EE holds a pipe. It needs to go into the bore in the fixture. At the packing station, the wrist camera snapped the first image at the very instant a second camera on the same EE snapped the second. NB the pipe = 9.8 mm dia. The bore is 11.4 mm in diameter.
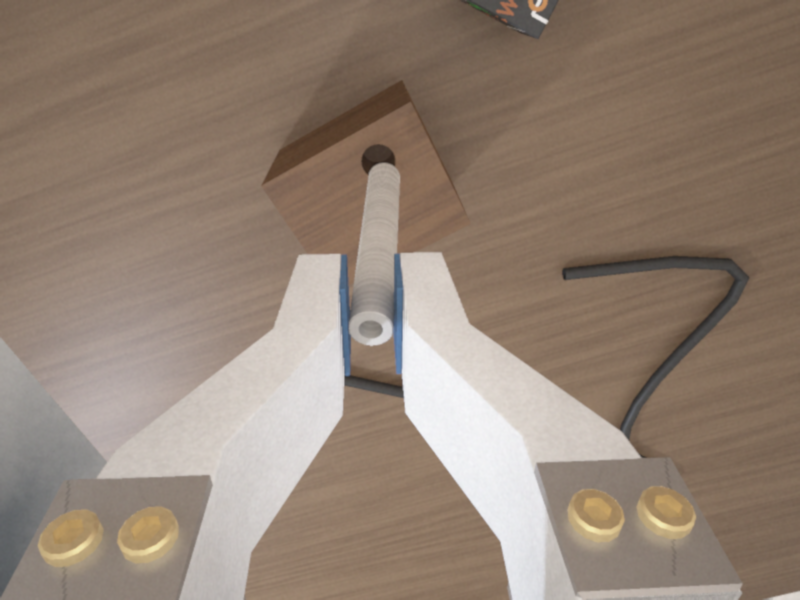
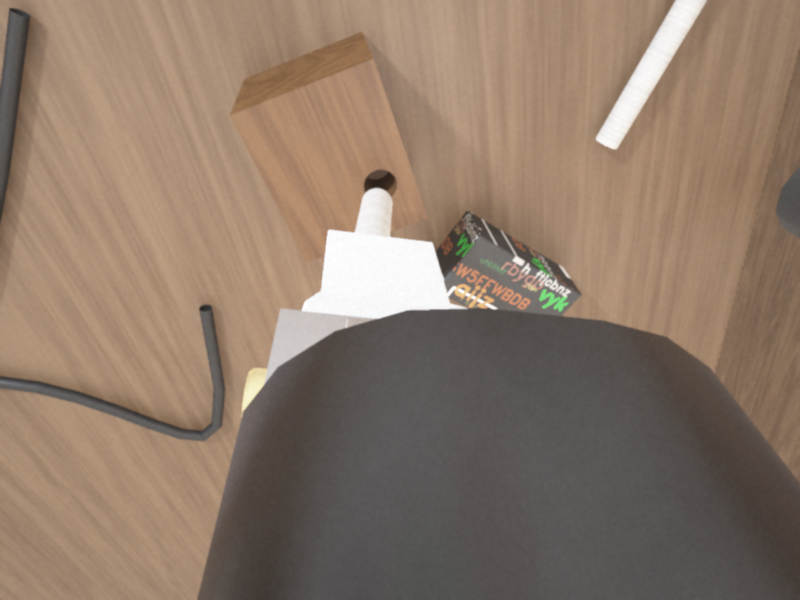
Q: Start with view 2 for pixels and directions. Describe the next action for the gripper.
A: Tilt the pipe's back end 7° right and 7° away from the camera, pivoting on its tip. Move the pipe 2.4 mm right and 0.8 mm toward the camera. Then guide it straight in.
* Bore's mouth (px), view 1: (378, 161)
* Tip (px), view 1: (384, 177)
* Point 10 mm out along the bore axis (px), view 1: (379, 170)
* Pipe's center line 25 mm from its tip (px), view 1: (380, 218)
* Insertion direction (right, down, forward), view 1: [-0.06, -0.51, 0.86]
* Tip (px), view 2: (377, 203)
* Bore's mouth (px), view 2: (380, 185)
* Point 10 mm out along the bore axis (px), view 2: (383, 197)
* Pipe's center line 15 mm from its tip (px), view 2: (374, 220)
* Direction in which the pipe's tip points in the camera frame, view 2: [0.01, -0.50, 0.87]
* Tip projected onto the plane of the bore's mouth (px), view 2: (374, 189)
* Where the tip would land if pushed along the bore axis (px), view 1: (383, 167)

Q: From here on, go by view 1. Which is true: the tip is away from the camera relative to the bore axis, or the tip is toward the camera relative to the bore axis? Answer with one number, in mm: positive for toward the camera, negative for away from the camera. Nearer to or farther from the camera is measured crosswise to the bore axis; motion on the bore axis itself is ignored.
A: -2.1

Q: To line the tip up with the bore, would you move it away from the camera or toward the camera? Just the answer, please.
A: Toward
